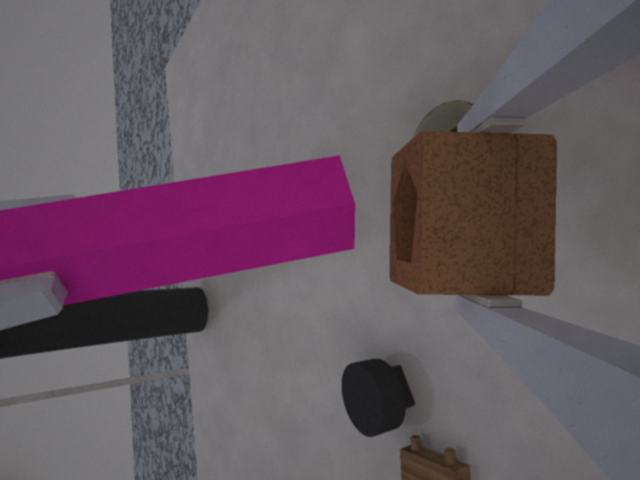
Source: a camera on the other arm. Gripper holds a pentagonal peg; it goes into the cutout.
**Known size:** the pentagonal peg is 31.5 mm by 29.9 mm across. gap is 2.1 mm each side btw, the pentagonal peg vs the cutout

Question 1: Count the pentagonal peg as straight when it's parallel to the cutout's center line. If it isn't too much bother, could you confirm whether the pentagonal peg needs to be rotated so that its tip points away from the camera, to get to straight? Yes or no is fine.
No

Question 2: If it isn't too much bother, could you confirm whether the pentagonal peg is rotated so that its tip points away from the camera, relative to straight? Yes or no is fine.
Yes

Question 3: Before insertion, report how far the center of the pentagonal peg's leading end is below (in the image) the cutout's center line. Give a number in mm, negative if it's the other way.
-4

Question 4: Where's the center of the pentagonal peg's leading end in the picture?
(344, 202)

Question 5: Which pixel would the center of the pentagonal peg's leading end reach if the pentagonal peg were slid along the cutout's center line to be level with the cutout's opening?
(403, 203)

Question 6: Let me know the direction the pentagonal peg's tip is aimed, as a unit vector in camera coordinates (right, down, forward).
[0.97, -0.18, 0.14]

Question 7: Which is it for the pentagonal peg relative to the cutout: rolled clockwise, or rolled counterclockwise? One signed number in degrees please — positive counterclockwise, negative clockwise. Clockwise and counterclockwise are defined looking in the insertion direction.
-24.7

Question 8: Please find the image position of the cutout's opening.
(403, 216)

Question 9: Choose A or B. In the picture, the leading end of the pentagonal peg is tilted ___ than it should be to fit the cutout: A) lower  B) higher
B

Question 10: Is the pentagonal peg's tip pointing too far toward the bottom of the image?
No

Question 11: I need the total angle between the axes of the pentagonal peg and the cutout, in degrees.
12.7°
